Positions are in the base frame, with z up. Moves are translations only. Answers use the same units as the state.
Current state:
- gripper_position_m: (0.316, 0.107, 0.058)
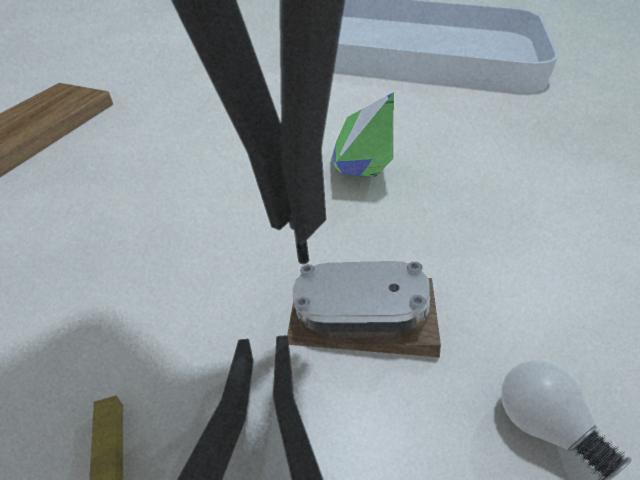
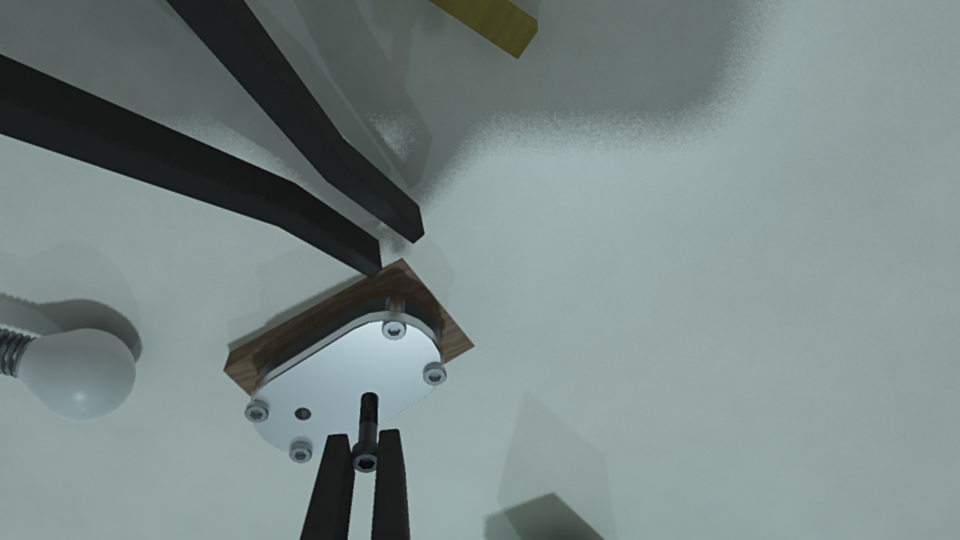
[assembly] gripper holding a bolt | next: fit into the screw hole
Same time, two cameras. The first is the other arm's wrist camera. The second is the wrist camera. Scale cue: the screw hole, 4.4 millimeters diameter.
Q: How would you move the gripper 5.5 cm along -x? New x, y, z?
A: (0.261, 0.107, 0.058)
